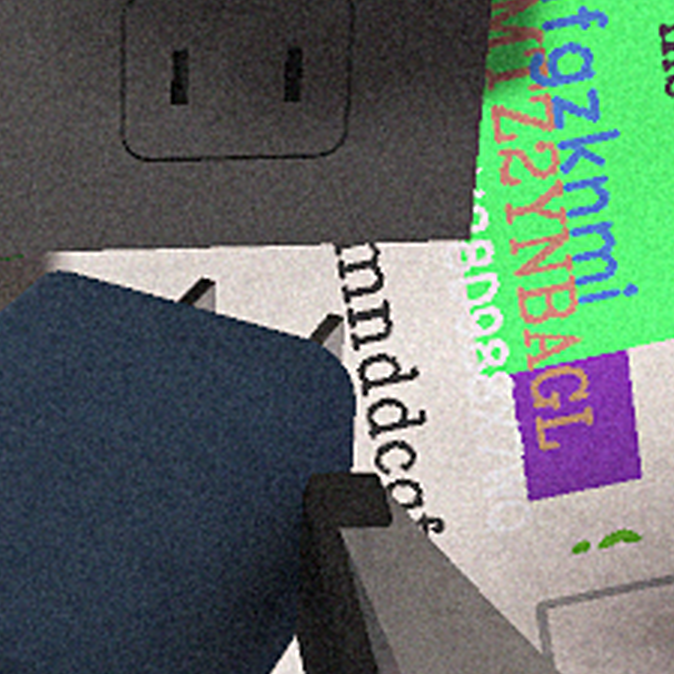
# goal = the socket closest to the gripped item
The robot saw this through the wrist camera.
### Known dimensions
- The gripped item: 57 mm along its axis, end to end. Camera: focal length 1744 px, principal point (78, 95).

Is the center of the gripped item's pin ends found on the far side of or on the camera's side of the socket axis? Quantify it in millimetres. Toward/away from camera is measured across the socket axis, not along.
far side, 6 mm
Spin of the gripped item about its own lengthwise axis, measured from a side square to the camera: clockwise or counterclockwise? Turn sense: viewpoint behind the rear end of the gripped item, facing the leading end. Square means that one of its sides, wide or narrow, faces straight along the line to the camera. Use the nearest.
counterclockwise
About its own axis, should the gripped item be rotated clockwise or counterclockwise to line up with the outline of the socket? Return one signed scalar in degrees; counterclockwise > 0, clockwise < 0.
0.0
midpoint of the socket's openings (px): (236, 75)
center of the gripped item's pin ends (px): (272, 324)
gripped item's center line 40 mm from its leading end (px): (44, 581)
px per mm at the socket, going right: 9.0
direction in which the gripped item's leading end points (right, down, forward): [0.50, -0.37, 0.78]
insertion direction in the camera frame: [-0.04, -0.39, 0.92]
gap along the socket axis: 42 mm
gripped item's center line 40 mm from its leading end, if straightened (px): (352, 617)
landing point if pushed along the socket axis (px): (220, 134)
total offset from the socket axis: 7 mm
